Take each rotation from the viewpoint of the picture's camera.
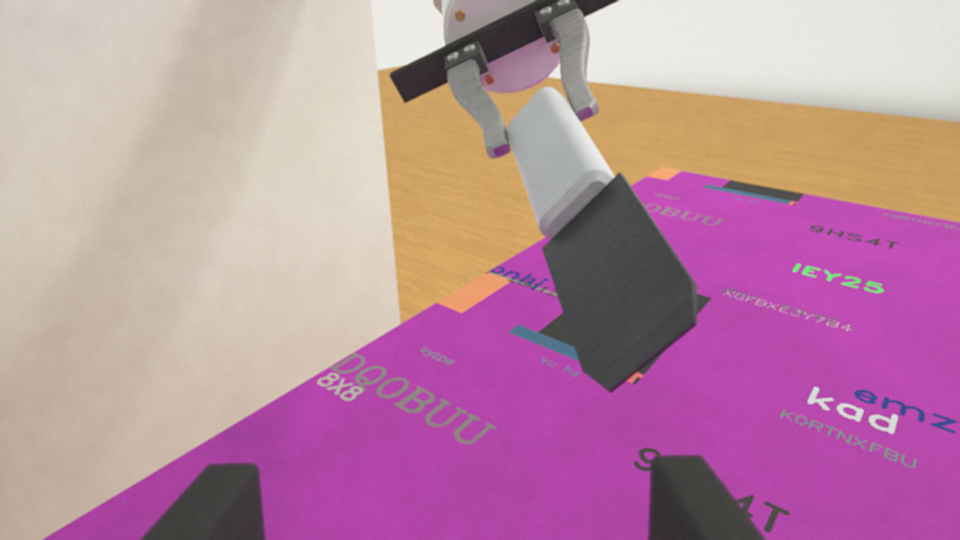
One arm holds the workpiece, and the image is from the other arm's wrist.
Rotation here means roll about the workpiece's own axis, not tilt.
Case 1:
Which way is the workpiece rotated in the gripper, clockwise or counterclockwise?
counterclockwise
